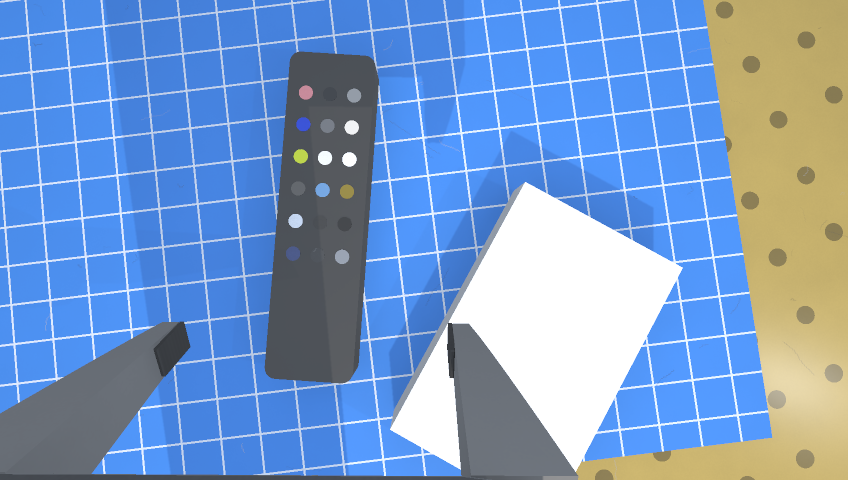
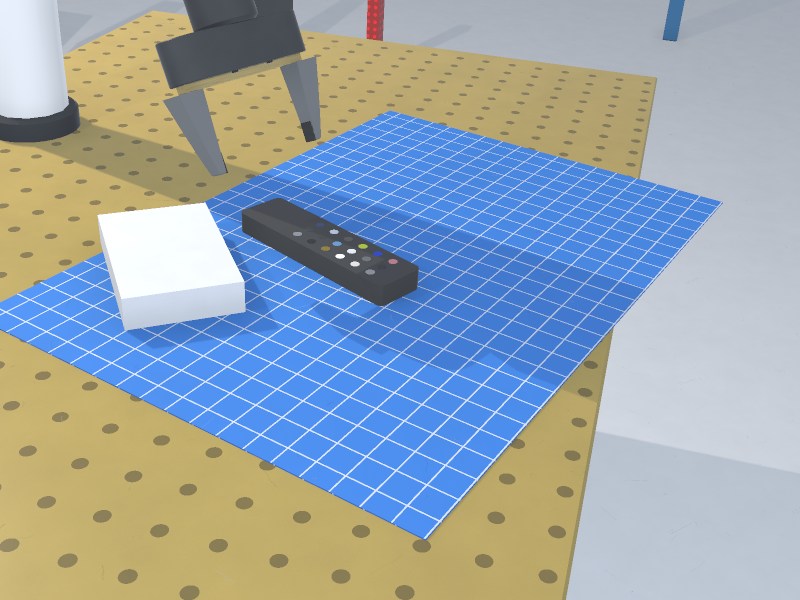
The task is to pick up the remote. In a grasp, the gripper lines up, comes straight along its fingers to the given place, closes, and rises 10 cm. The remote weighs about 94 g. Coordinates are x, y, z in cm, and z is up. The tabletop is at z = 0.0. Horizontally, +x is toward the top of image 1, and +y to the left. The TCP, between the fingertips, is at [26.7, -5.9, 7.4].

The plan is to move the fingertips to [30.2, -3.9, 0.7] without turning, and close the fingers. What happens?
It's held firmly, and lifts cleanly.
